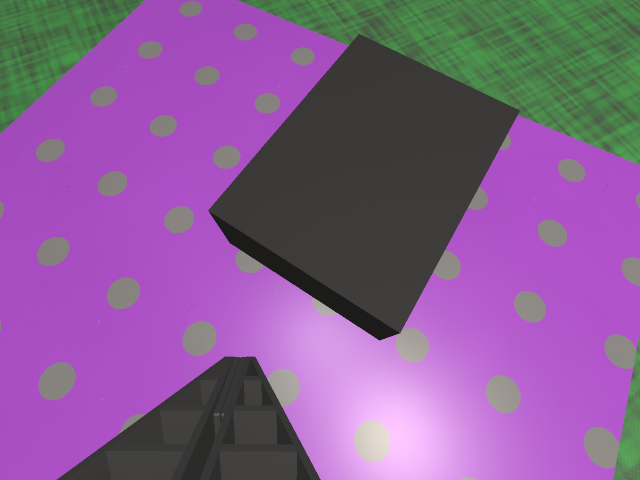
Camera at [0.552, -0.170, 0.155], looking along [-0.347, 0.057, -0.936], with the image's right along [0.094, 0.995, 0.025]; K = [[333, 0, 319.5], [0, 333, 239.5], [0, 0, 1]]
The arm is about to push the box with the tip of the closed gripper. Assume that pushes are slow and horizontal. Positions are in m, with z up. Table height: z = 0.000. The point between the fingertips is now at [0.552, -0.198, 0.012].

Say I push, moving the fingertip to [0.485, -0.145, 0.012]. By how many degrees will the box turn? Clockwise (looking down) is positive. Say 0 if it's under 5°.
0
